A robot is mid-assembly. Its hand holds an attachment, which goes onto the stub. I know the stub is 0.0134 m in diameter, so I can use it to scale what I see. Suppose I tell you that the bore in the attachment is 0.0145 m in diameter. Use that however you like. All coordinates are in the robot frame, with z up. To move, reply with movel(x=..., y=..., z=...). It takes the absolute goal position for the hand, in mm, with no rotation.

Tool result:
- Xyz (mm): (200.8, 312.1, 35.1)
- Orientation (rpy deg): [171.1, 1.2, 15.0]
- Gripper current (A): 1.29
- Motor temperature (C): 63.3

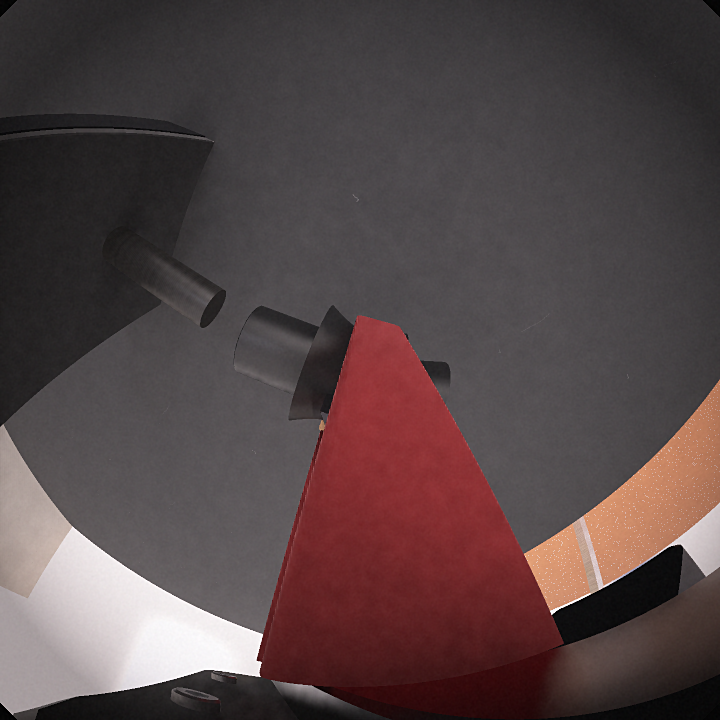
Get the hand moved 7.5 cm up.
movel(x=200.8, y=312.1, z=110.1)

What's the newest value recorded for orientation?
[171.1, 1.2, 15.0]
